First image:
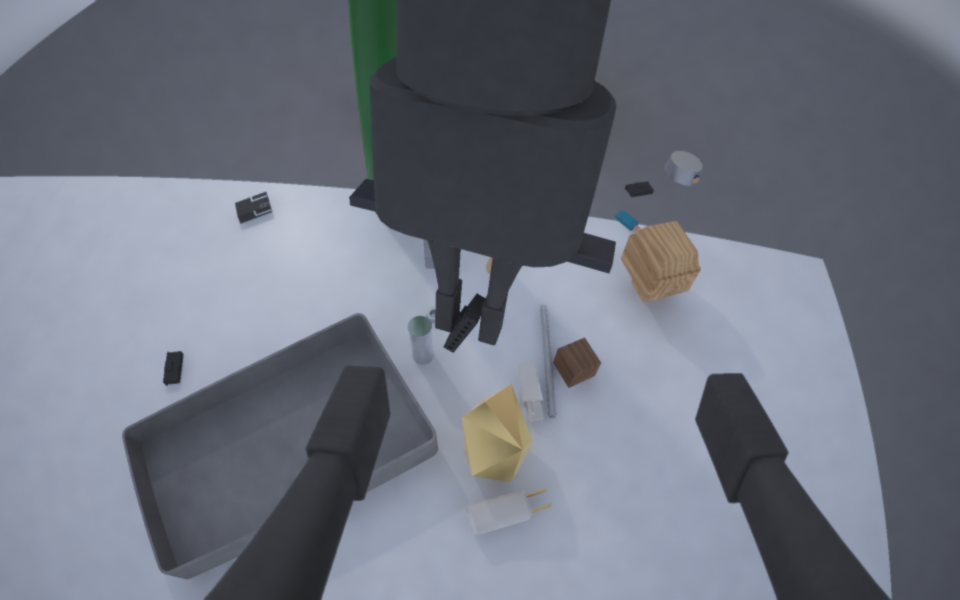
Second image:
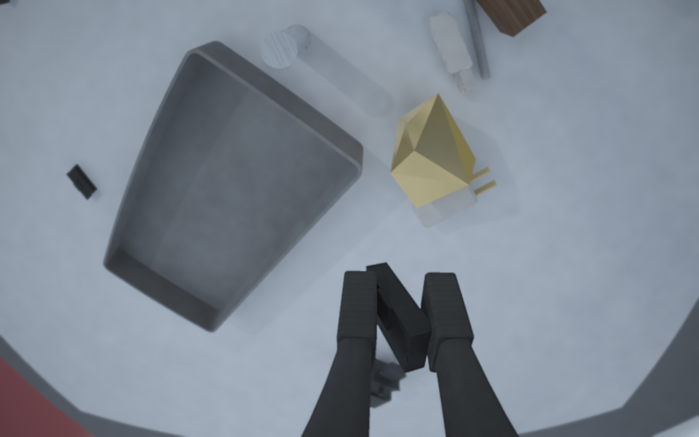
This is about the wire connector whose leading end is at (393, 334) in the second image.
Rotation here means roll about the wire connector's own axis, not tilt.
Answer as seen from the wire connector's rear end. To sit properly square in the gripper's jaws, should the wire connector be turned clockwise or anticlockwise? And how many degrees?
21 degrees clockwise
